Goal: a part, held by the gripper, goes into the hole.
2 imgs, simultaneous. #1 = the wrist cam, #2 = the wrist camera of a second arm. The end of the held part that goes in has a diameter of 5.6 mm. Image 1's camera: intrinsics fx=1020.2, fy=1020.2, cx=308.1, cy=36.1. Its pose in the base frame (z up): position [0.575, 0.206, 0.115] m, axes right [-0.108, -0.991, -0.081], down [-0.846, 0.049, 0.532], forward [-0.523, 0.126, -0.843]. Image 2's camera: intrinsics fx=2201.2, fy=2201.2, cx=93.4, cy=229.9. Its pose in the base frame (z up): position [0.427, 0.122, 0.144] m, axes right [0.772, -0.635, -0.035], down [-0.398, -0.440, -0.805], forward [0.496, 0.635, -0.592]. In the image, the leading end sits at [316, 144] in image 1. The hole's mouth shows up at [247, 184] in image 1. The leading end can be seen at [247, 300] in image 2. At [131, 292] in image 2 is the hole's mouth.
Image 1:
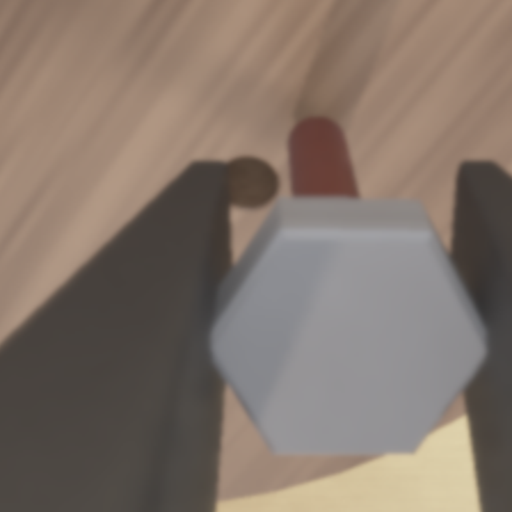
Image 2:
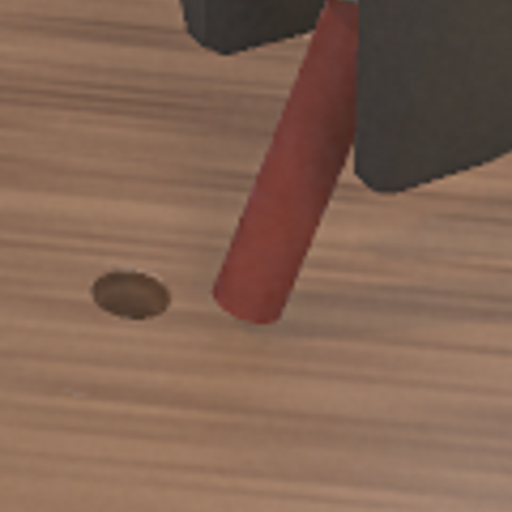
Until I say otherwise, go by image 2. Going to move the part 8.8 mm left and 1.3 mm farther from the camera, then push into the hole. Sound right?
Not yet. Tilt the part's tail end 10 deg left and 5 deg closer to the camera, pivoting on its leading end. Then make that move, and guide it straight in.
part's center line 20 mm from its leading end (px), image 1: [332, 240]
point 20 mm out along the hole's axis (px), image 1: [233, 323]
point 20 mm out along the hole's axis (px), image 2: [164, 73]
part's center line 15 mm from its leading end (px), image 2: [313, 137]
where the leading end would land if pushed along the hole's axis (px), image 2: [243, 321]
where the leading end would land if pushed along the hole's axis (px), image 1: [316, 133]
